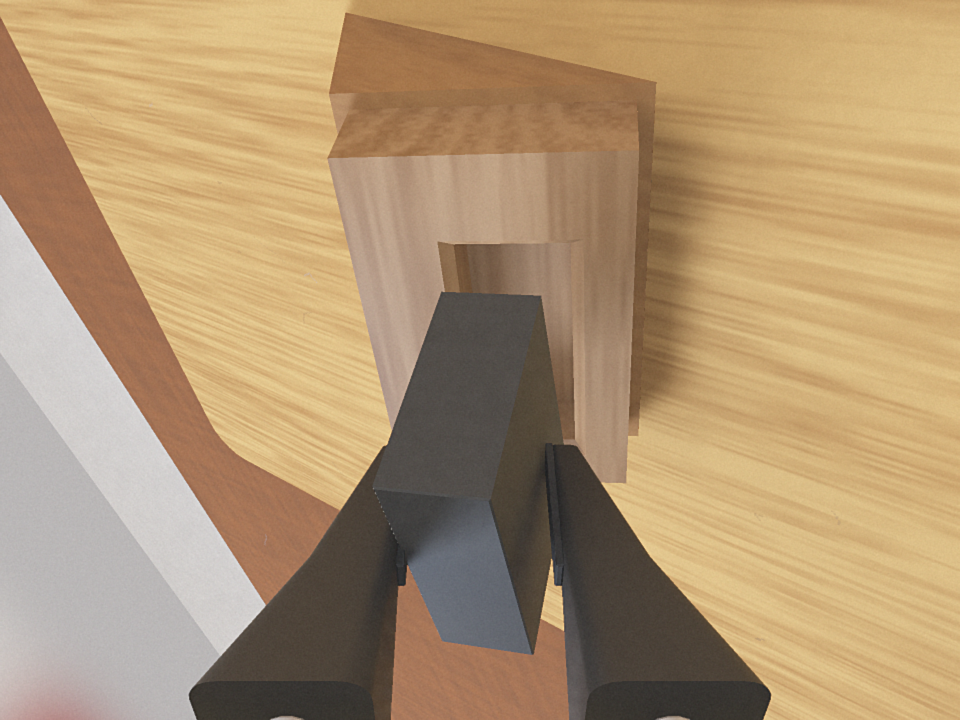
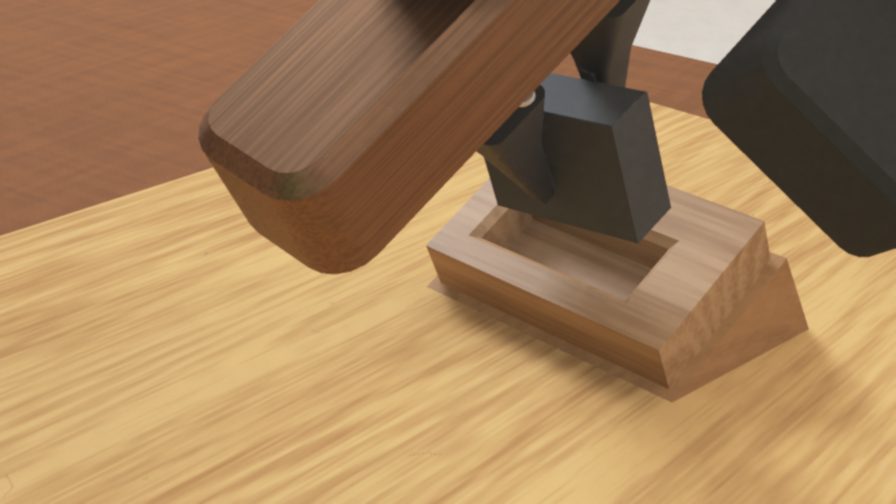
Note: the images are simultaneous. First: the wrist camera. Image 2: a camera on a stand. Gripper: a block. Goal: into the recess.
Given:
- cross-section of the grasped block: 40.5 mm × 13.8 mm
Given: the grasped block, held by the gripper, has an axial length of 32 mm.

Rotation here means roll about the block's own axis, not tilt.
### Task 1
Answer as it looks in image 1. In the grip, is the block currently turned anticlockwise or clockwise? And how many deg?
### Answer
10° anticlockwise

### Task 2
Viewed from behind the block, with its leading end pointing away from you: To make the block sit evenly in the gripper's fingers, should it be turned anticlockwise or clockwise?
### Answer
clockwise

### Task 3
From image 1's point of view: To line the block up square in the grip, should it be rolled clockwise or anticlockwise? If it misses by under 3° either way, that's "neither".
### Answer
clockwise

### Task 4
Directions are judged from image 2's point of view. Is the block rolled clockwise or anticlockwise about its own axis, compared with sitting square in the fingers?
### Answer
anticlockwise
